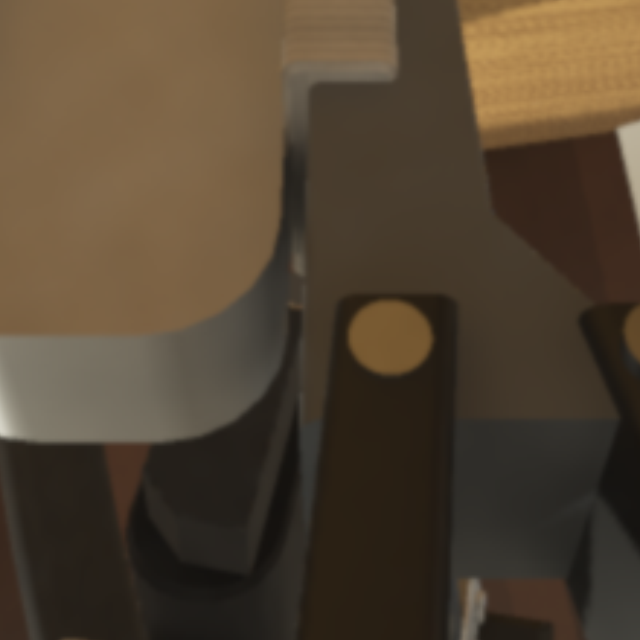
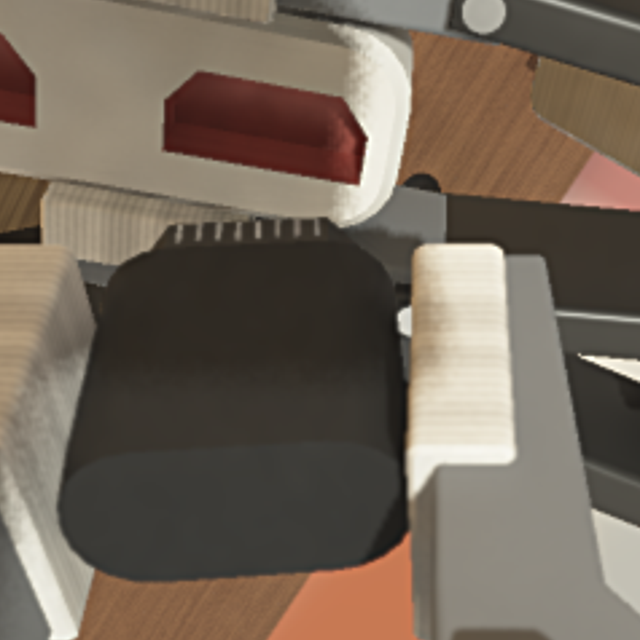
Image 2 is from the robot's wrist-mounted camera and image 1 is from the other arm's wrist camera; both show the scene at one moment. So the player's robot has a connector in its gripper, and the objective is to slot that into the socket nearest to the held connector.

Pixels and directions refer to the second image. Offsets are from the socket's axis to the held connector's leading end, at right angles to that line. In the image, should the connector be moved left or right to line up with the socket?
Left
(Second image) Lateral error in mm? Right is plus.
2 mm
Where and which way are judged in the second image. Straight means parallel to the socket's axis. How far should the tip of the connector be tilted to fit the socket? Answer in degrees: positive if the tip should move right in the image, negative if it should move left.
+5°
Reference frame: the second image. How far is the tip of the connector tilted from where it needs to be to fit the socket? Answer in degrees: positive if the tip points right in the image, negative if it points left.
-5°
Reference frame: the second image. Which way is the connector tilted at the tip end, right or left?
Left
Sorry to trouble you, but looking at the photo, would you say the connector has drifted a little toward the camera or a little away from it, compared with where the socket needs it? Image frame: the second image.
away
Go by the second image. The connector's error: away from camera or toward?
Away from the camera.
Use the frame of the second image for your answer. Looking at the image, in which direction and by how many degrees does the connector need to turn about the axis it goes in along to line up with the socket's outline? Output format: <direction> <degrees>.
clockwise 11
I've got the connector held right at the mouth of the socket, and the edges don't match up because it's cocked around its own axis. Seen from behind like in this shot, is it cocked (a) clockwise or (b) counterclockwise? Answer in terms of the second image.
b
